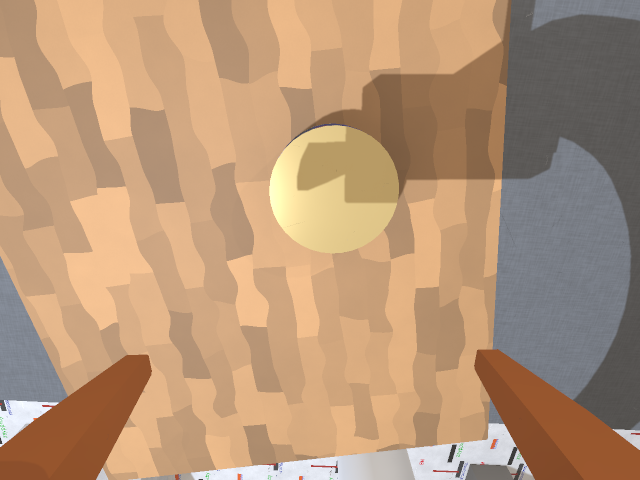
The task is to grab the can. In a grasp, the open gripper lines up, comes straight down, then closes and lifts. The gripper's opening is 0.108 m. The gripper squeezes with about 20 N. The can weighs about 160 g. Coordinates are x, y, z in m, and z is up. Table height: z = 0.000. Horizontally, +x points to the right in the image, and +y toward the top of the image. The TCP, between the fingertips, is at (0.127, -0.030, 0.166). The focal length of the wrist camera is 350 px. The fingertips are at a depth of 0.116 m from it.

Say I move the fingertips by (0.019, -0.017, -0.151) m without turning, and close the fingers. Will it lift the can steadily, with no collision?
No.

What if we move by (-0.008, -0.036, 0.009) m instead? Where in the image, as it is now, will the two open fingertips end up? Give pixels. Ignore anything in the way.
(134, 467) and (448, 460)

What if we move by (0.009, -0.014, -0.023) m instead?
(204, 351) and (468, 347)
